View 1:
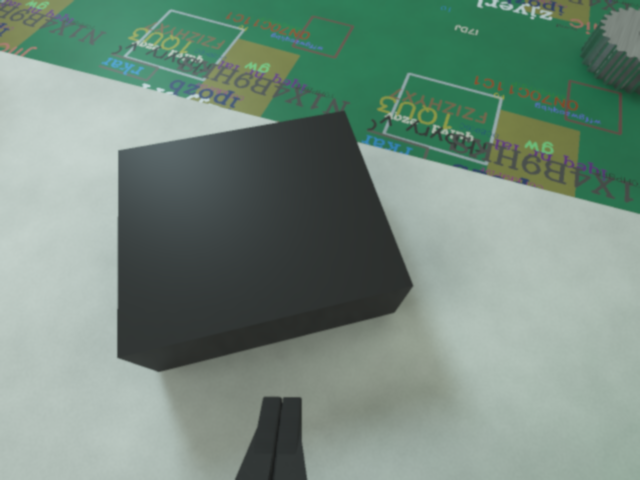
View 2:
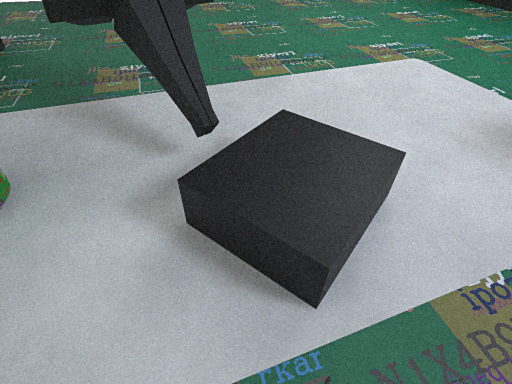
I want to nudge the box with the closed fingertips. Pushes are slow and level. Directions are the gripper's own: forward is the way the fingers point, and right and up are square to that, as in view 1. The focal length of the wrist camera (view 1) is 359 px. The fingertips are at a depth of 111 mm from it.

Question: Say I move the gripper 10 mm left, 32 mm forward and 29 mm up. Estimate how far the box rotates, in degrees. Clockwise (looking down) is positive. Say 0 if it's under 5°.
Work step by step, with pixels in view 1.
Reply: The push goes from (283, 420) to (262, 286).
In view 1, it goes mostly up.
The center of mass is at (258, 232). Projected to the push's height, it's at (254, 220).
The push's line passes through the center of mass.
Pushing up, through the center of mass, slides it with almost no turn.
Answer: 0
